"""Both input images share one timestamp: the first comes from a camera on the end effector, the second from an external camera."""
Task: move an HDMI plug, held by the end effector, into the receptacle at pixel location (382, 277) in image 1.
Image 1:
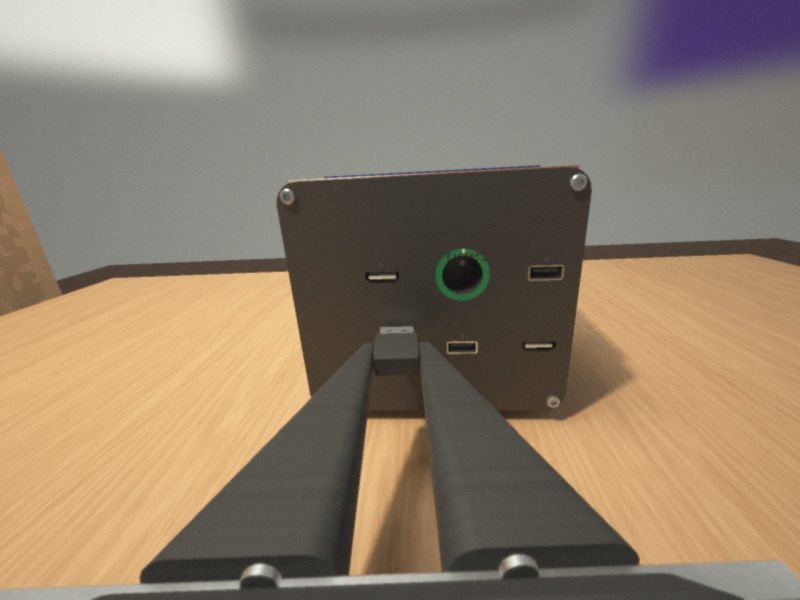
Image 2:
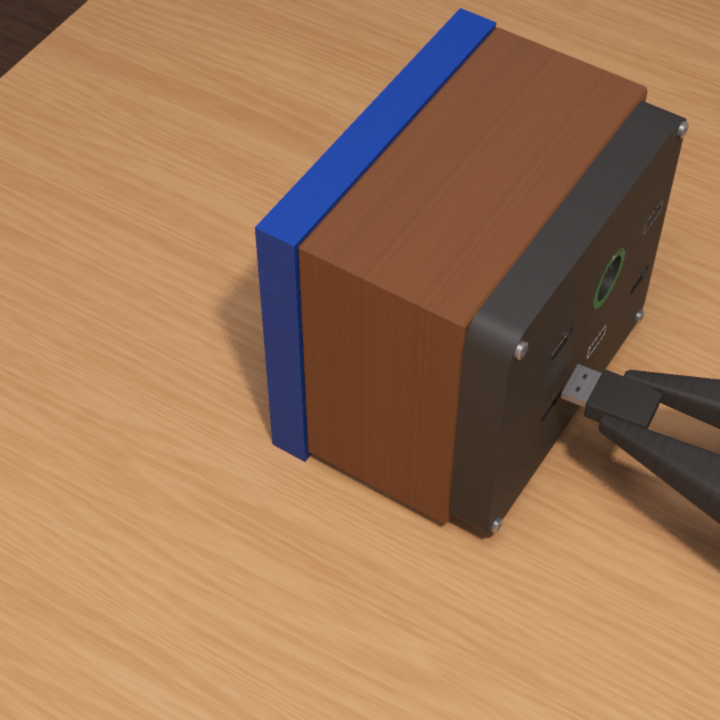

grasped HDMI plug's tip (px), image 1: (396, 331)
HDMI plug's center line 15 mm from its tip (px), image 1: (396, 347)
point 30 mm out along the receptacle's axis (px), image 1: (369, 302)
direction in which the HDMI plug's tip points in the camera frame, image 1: [-0.03, -0.35, 0.94]
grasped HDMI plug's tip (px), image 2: (568, 382)
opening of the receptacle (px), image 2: (562, 344)
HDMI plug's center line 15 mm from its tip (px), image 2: (610, 399)
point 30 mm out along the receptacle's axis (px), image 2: (647, 385)
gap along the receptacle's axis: 0.003 m
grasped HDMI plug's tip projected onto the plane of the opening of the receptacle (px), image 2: (561, 378)
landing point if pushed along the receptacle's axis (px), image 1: (397, 328)
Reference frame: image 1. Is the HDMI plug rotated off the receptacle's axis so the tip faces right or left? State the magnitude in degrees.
5.0 deg left
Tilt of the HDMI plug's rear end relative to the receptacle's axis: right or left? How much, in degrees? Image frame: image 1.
5.0 deg right
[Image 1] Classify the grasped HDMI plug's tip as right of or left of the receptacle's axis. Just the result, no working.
right
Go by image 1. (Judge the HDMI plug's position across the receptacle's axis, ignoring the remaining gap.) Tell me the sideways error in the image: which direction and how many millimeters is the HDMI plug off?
Right, 13 mm
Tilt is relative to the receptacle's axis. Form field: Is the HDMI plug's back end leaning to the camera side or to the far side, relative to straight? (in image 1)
The back end leans 1.9° to the camera side.
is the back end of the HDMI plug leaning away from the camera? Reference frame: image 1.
no
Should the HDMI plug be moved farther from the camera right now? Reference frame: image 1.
No
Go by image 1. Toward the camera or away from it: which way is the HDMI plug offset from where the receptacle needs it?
Away
